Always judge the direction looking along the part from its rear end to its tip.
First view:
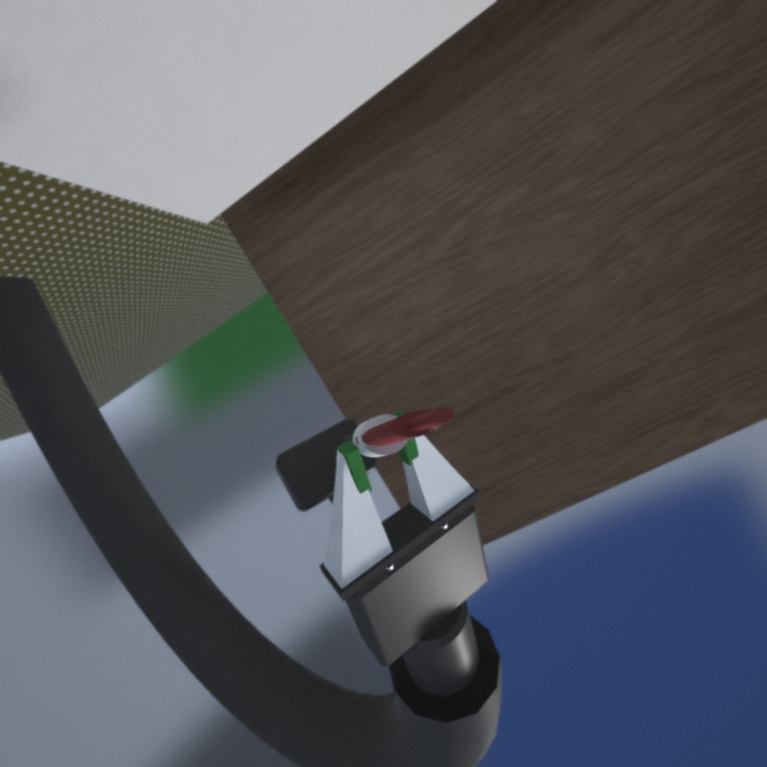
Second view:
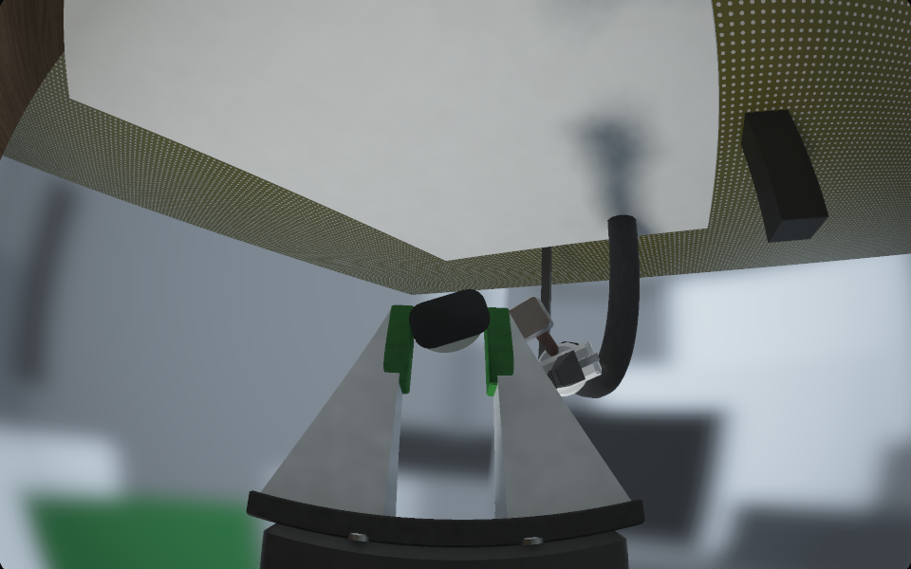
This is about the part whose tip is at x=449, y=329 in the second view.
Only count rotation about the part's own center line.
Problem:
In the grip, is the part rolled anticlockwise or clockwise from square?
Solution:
Anticlockwise
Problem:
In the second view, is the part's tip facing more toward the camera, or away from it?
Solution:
Away
